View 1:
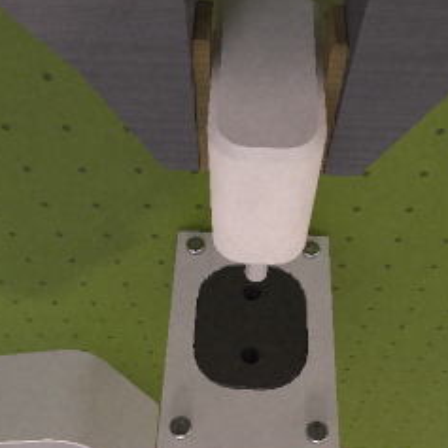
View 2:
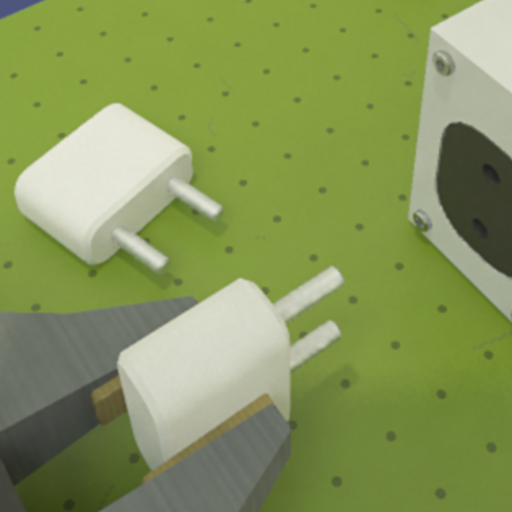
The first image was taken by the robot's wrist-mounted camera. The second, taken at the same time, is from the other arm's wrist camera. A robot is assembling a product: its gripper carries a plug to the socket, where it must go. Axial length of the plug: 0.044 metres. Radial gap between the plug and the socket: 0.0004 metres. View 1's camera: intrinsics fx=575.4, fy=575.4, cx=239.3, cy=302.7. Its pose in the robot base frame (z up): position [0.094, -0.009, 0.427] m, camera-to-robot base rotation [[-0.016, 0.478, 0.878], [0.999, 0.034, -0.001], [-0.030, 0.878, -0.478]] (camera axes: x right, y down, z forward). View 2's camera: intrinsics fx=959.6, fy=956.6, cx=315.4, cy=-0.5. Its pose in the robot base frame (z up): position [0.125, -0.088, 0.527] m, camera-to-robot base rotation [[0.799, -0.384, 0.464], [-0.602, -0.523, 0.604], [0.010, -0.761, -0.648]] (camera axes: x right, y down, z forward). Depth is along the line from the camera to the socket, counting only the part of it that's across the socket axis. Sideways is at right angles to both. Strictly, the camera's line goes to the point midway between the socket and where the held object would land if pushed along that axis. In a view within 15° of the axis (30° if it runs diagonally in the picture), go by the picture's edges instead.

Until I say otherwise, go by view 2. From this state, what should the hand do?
It's lined up and straight, so guide it straight in.
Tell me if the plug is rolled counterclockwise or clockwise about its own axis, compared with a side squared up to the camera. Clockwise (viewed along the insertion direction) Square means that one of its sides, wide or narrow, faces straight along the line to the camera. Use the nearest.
counterclockwise
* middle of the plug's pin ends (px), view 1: [256, 235]
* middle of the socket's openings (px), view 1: [251, 323]
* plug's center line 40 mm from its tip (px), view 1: [266, 78]
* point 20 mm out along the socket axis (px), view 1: [253, 286]
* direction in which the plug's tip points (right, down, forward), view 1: [-0.01, 0.48, 0.88]
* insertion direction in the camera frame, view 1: [-0.02, 0.48, 0.88]
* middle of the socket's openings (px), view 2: [485, 202]
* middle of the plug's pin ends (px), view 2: [337, 302]
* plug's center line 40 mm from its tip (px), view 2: [162, 421]
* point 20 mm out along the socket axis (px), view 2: [416, 248]
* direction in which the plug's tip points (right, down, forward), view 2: [0.80, -0.39, 0.47]
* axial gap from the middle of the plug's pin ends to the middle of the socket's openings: 41.3 mm
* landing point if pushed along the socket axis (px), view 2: [486, 202]
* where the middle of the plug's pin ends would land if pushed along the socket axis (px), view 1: [250, 323]
